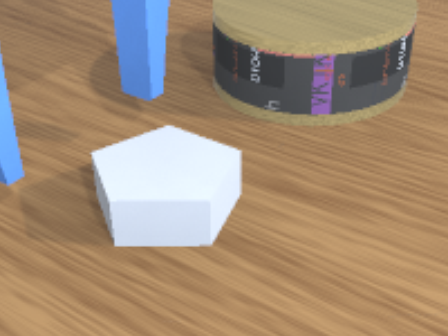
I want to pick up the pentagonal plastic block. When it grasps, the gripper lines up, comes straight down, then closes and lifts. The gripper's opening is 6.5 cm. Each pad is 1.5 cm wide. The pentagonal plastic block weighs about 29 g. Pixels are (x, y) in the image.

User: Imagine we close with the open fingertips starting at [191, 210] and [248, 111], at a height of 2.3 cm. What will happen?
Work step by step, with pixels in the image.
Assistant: Way in: clear.
Between the pads: nothing. They close 0.5 cm short of it.
Answer: The fingers miss it, and close on air.
